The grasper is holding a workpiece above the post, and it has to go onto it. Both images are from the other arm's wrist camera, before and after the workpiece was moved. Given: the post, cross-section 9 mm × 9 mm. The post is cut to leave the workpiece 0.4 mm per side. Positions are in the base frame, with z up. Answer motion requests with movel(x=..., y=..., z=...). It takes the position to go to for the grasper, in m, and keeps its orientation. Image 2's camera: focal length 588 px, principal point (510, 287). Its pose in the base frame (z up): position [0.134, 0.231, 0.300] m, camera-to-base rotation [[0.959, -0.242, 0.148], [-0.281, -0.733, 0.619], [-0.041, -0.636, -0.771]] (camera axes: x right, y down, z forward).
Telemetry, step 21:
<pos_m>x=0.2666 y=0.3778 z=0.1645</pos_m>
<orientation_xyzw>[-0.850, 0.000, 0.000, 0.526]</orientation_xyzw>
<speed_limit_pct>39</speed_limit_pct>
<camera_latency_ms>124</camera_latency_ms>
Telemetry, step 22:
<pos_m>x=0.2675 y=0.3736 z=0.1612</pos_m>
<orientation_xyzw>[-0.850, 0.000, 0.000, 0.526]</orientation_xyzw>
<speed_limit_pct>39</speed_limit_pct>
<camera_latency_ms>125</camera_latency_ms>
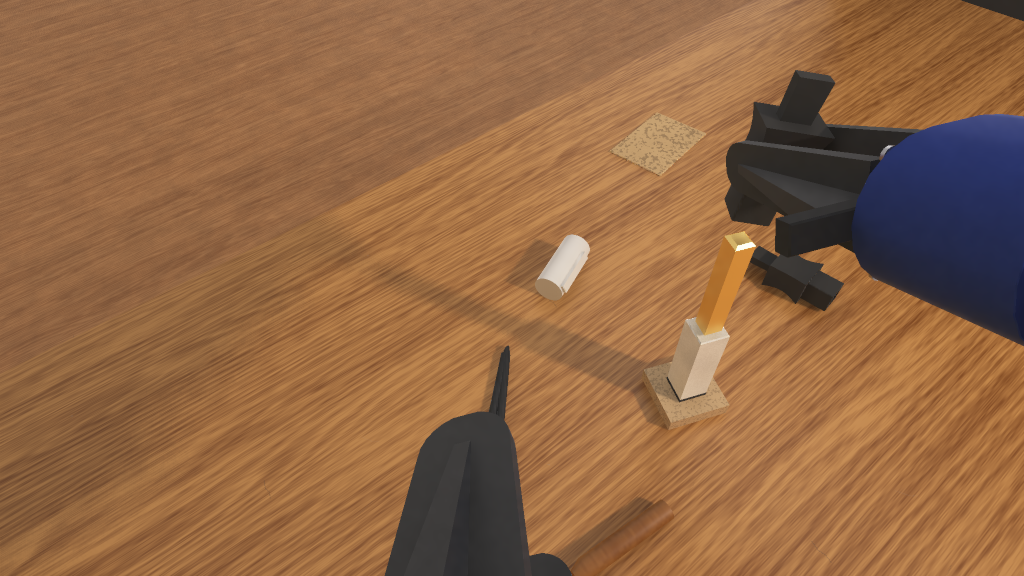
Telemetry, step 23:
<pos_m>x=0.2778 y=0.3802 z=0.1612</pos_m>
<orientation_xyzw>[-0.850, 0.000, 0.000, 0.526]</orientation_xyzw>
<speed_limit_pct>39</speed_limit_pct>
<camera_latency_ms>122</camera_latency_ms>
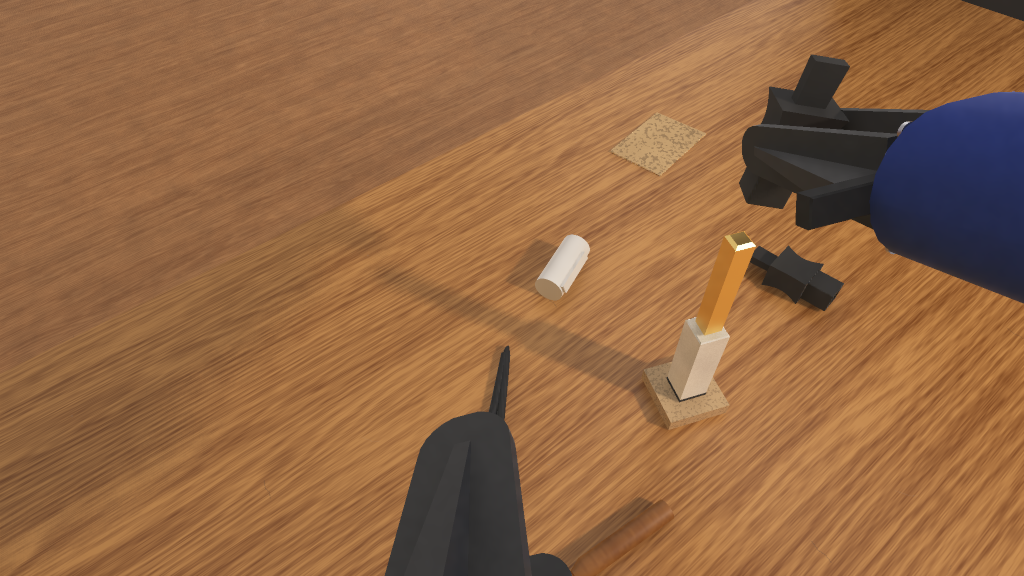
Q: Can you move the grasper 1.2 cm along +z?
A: movel(x=0.2778, y=0.3802, z=0.1732)
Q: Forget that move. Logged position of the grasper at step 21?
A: x=0.2666 y=0.3778 z=0.1645
